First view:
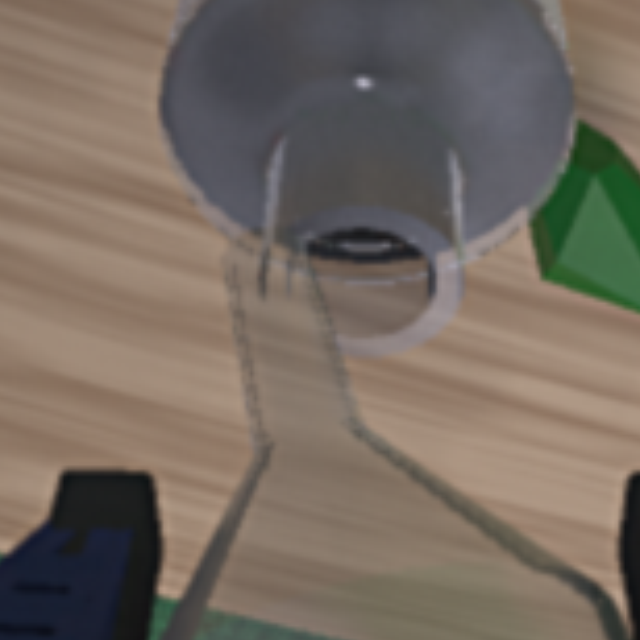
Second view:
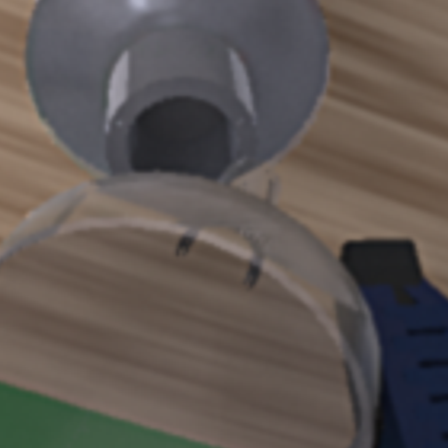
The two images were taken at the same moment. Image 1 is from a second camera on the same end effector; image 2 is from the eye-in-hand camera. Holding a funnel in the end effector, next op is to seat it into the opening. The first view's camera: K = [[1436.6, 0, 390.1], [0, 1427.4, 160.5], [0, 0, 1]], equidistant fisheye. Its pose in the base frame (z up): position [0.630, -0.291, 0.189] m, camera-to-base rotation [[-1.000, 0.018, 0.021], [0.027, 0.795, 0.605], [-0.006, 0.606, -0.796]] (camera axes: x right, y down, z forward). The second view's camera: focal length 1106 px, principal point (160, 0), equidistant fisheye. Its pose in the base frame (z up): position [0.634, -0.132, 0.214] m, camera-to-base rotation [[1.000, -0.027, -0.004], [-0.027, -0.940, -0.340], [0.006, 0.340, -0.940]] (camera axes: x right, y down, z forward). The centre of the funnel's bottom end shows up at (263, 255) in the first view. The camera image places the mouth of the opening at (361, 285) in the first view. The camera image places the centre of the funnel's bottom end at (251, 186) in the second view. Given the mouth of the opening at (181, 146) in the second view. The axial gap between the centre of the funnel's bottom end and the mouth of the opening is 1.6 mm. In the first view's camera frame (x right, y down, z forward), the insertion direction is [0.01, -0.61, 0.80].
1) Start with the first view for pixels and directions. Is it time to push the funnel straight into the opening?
Not yet. Tilt the funnel's rear end 15° left and 6° to the near side, pivoting on its tip. Shift the funnel 0.94 cm right and 0.43 cm to the far side. Then push it straight in.
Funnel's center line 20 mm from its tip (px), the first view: (306, 427)
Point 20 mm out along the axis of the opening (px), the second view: (186, 228)
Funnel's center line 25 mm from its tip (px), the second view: (214, 269)
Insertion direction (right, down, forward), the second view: [-0.01, -0.34, 0.94]
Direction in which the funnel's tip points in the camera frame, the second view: [0.24, -0.21, 0.95]
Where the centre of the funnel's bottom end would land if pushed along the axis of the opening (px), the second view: (250, 180)
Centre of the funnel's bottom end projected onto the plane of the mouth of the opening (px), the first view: (264, 244)
